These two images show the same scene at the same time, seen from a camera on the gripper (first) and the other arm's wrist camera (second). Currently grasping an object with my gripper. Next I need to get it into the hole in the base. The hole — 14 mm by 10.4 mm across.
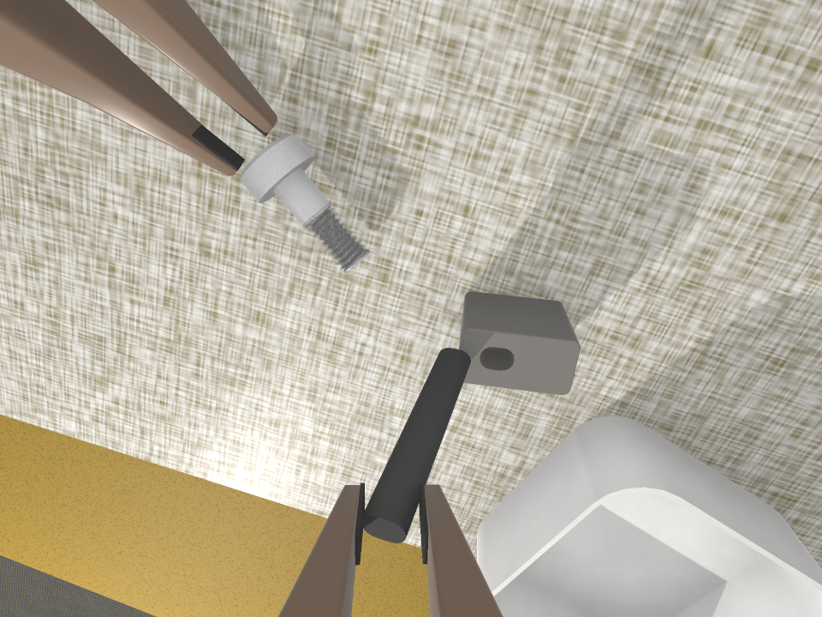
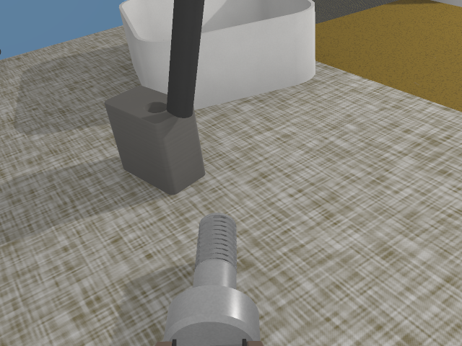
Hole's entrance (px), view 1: (497, 358)
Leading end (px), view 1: (454, 358)
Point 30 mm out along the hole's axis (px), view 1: (500, 400)
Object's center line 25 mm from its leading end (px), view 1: (437, 399)
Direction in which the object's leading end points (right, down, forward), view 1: [0.32, -0.51, 0.80]
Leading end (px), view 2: (179, 111)
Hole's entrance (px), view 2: (156, 107)
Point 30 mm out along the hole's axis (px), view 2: (142, 48)
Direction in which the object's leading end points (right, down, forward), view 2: [-0.14, 0.81, 0.57]
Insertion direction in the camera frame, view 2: [0.11, 0.82, 0.56]
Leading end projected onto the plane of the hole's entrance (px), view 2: (180, 114)
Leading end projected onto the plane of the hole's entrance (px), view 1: (454, 356)
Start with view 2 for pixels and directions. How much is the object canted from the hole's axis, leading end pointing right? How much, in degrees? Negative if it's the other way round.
-14
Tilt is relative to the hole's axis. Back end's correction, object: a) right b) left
b
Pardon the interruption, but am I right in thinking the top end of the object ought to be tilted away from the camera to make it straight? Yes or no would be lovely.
Yes
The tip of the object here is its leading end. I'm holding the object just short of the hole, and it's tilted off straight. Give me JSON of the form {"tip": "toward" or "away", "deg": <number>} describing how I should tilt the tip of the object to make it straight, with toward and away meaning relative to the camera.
{"tip": "toward", "deg": 4}
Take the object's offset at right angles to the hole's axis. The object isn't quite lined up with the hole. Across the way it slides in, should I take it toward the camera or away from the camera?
away
